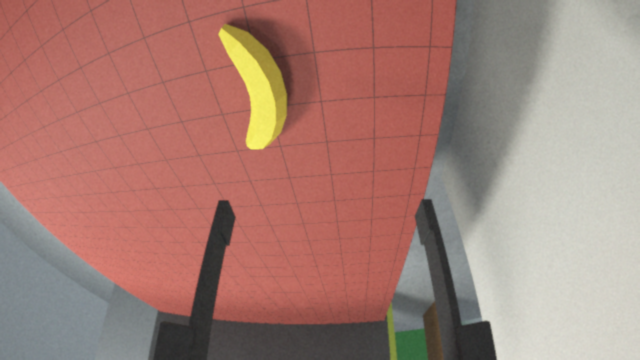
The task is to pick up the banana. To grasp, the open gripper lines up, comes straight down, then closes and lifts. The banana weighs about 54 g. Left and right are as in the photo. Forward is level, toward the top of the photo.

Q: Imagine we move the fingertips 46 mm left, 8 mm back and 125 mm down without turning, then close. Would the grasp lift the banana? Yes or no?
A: Yes

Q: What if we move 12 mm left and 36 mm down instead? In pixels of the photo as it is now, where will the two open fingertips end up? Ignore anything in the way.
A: [226, 157] and [382, 155]

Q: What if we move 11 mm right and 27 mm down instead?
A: [261, 168] and [424, 167]

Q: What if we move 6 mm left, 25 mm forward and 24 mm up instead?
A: [187, 219] and [433, 220]

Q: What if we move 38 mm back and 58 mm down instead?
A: [261, 175] and [386, 174]

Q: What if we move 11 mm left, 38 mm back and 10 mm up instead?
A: [228, 261] and [383, 262]

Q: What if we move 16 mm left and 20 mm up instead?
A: [192, 242] and [391, 245]

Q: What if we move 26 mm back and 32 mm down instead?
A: [252, 193] and [395, 192]

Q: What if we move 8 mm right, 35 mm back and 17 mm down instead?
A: [264, 221] and [409, 219]
